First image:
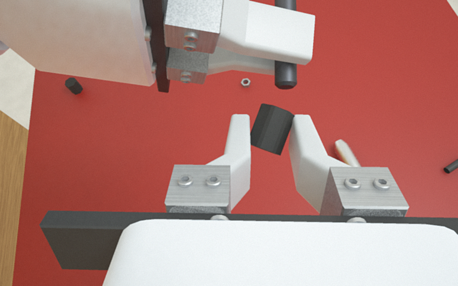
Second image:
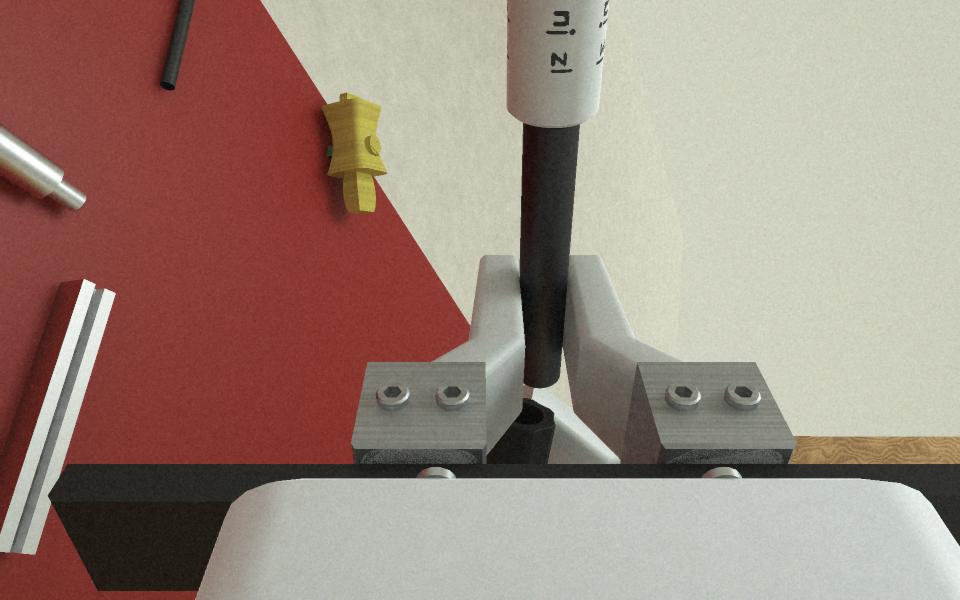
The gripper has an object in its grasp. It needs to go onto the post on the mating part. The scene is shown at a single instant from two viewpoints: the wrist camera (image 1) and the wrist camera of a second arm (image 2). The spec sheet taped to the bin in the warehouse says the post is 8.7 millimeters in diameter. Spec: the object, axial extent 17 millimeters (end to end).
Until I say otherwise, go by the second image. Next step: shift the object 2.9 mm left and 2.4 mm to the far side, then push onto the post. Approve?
No. That move goes the wrong way. Swing the object's rear end 7° right and 19° to the far side, pivoting on its leading end. Move the object 2.9 mm right and 2.4 mm to the far side. Then guide it straight on.
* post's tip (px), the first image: (285, 87)
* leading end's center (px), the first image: (278, 109)
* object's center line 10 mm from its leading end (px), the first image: (269, 133)
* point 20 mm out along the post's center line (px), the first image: (286, 137)
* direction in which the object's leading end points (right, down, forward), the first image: [0.35, -0.94, 0.00]
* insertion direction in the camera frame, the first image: [0.01, -0.99, 0.12]
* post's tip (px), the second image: (538, 376)
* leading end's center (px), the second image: (522, 413)
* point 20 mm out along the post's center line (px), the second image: (535, 440)
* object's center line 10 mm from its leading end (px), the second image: (515, 453)
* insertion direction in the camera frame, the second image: [-0.02, -0.77, -0.64]
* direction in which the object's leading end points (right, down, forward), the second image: [0.14, -0.92, -0.35]
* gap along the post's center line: 8.4 mm
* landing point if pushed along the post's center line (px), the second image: (523, 384)
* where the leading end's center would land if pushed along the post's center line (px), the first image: (278, 89)
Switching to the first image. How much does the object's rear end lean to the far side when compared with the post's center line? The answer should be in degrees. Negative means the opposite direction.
+3
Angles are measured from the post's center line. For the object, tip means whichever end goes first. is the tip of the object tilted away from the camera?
no
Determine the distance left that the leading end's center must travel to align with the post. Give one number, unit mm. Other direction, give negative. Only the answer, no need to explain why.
-3.0
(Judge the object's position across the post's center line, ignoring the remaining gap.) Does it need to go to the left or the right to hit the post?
right
